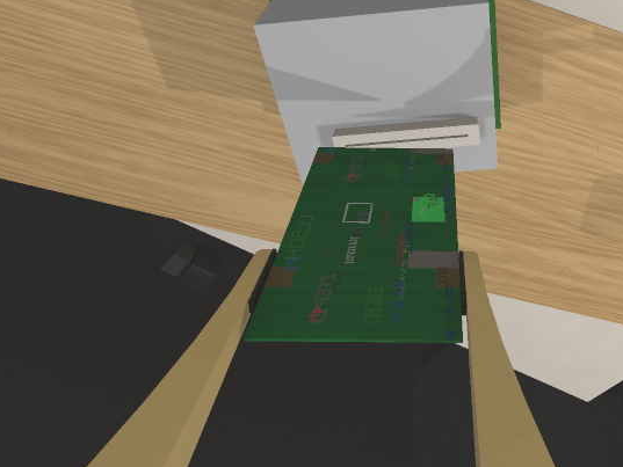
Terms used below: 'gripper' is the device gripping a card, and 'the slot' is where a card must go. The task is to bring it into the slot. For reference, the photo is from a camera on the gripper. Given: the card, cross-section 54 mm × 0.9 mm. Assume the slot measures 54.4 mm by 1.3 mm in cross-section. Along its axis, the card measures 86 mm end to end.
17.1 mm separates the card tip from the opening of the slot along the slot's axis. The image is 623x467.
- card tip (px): (385, 148)
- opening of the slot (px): (406, 140)
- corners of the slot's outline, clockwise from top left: (347, 144), (465, 134), (465, 136), (348, 146)
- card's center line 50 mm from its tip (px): (371, 237)
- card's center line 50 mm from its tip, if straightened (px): (372, 249)
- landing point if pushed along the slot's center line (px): (389, 123)

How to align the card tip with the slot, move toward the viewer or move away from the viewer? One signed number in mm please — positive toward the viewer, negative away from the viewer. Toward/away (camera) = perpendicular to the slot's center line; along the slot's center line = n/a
-8.6

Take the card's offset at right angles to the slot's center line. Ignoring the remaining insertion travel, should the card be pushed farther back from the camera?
Yes.

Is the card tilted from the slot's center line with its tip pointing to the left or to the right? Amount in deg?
right, 1°

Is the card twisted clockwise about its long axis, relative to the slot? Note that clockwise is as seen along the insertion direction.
yes

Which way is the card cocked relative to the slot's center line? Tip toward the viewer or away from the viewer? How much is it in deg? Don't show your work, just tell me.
away, 6°

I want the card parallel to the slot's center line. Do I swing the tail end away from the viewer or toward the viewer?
away
